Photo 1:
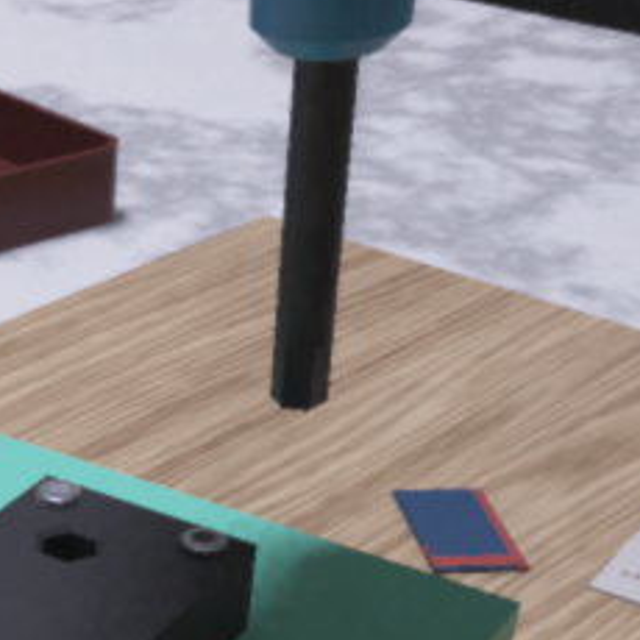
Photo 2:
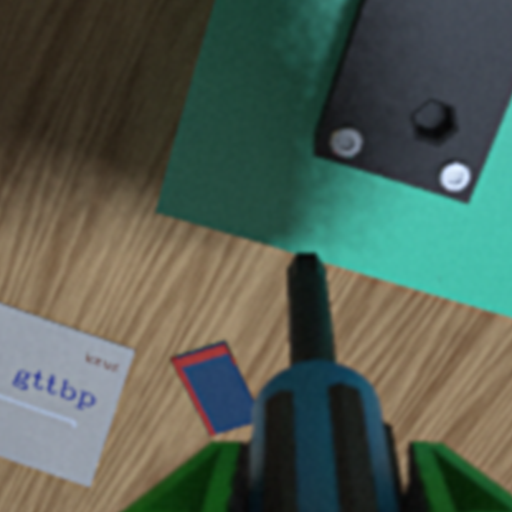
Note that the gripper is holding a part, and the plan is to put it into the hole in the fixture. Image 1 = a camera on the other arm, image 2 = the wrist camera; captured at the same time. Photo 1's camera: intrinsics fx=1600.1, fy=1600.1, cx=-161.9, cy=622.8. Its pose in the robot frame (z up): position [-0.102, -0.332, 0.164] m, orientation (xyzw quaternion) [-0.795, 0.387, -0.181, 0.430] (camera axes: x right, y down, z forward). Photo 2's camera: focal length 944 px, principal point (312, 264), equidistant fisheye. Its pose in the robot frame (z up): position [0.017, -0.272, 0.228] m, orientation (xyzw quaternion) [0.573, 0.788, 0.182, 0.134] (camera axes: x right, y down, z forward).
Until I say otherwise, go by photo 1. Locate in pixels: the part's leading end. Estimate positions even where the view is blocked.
(298, 400)
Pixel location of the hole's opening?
(69, 542)
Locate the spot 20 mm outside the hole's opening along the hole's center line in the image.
(74, 415)
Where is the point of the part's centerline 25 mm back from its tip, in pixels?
(312, 233)
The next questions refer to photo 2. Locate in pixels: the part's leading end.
(306, 267)
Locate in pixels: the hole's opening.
(434, 123)
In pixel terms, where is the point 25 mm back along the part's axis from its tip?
(310, 327)
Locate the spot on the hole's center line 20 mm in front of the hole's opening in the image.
(447, 155)
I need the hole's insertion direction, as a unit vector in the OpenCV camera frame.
[0.00, -0.44, 0.90]
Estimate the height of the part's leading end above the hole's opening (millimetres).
13.2
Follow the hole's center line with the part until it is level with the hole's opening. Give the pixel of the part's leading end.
(306, 239)
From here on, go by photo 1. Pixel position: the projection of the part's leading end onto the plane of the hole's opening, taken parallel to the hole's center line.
(287, 481)
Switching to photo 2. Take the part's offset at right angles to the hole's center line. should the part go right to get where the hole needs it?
yes
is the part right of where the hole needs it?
no
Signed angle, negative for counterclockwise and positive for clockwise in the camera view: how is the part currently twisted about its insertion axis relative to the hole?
-18°
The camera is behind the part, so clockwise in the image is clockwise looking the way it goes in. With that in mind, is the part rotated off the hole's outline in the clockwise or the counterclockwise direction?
It's rotated off in the counterclockwise direction.
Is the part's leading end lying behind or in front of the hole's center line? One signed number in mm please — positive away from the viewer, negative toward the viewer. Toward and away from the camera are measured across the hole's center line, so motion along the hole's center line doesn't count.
21.7
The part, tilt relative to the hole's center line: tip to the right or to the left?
left
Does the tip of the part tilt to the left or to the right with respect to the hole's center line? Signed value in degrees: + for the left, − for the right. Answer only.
2
